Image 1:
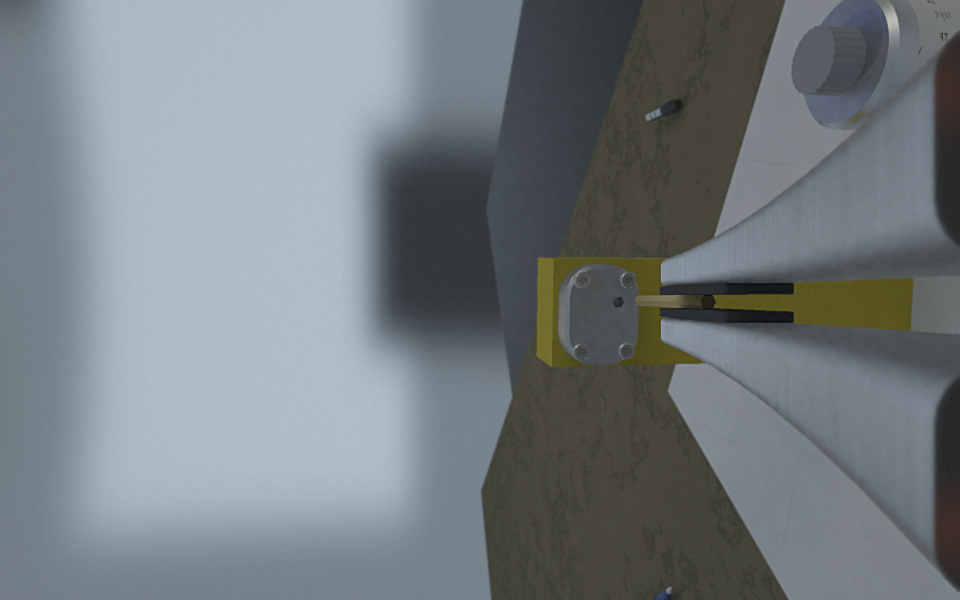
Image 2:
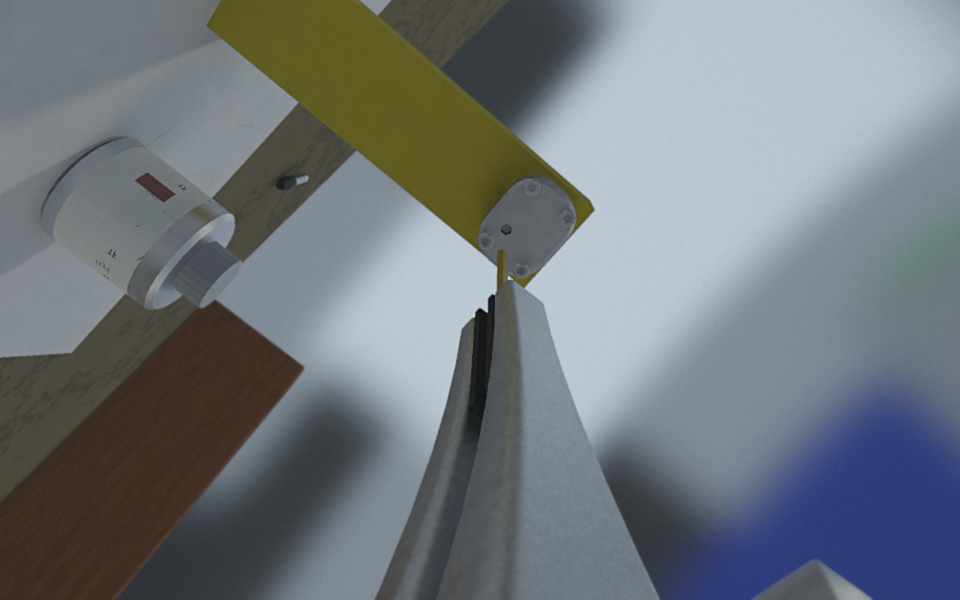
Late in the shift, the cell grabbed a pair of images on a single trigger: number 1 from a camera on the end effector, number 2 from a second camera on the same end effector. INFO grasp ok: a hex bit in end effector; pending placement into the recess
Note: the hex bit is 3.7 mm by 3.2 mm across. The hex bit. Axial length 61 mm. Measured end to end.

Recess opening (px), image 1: (618, 302)
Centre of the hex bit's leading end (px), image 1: (639, 300)
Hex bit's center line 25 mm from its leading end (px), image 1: (662, 301)
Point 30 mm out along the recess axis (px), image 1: (653, 310)
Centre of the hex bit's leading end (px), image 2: (502, 253)
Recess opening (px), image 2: (506, 229)
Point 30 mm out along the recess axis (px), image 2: (501, 248)
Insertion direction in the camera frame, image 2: [0.09, -0.31, 0.95]
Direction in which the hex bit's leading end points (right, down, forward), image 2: [0.02, -0.45, 0.89]
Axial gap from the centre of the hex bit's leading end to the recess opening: 24 mm
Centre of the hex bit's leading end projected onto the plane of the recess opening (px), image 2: (505, 238)
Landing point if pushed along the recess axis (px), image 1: (613, 295)
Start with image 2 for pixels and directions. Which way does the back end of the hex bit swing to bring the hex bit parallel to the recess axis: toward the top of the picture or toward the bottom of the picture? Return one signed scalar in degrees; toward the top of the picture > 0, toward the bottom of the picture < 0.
9
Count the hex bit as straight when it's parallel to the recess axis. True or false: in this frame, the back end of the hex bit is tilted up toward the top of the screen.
False
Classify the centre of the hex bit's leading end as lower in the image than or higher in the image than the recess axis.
Lower
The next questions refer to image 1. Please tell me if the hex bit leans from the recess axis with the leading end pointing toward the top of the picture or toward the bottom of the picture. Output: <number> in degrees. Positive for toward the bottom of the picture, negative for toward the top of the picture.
3
